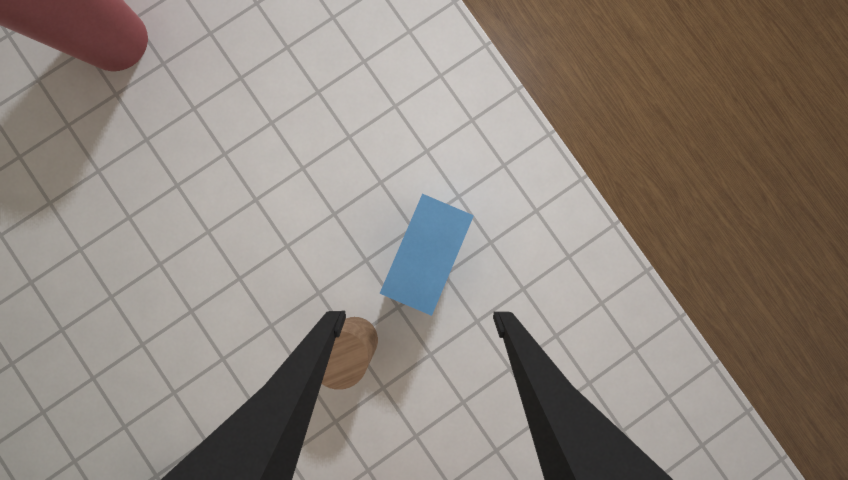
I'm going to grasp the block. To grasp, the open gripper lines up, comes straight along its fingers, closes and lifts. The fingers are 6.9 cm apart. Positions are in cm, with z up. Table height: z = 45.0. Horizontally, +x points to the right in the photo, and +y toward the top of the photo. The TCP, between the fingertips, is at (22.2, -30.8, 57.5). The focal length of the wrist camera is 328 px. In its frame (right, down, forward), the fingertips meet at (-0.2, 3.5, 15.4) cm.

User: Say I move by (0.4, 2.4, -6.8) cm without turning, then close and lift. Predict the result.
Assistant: It's held firmly, and lifts cleanly.
